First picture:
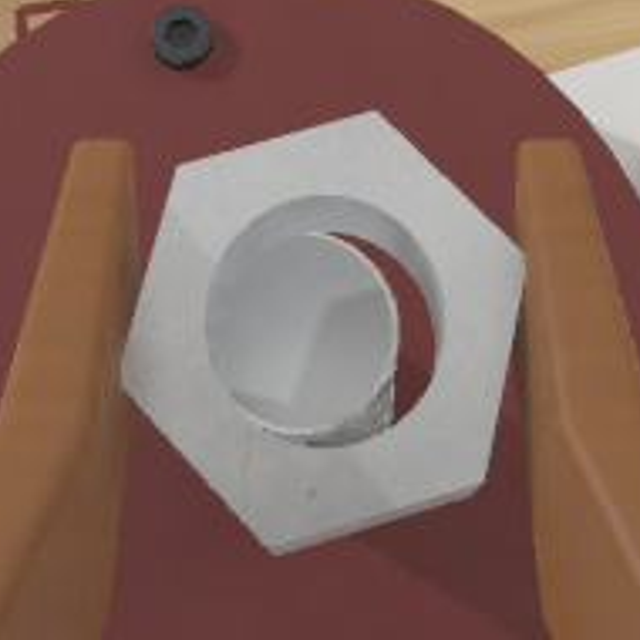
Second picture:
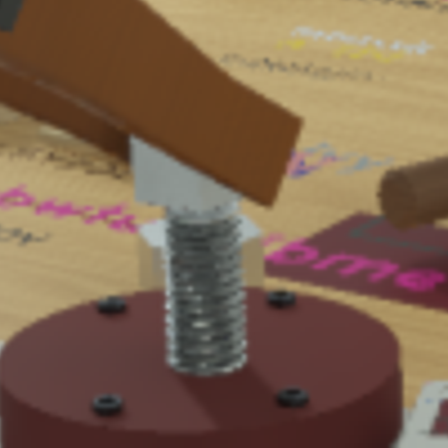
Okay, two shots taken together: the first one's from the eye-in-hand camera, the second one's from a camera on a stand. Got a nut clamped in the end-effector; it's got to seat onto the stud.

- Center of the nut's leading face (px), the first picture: [325, 345]
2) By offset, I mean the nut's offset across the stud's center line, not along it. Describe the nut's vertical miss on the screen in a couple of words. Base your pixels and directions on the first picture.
Too far down
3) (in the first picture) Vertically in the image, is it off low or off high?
Low
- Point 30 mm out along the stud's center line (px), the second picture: [196, 56]
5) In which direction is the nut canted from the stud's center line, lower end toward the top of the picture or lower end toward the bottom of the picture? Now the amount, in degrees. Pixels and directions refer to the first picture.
4° up
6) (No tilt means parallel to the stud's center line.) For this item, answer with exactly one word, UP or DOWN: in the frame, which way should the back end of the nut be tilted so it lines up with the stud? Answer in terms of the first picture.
UP
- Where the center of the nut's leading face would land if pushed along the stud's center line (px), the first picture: [325, 358]
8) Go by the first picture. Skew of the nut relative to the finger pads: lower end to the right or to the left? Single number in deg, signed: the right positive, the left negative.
0
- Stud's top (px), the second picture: [201, 205]
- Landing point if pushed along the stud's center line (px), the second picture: [201, 210]
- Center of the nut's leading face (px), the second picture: [200, 185]
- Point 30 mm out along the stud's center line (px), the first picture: [289, 228]
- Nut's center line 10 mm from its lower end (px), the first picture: [325, 325]
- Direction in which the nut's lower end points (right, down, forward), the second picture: [0.07, 0.99, 0.10]
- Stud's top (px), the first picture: [299, 328]
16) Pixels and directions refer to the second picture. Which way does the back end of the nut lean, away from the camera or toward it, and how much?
Toward the camera, 3 degrees.
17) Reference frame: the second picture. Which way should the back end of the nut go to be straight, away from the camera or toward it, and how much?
Away from the camera, 3 degrees.
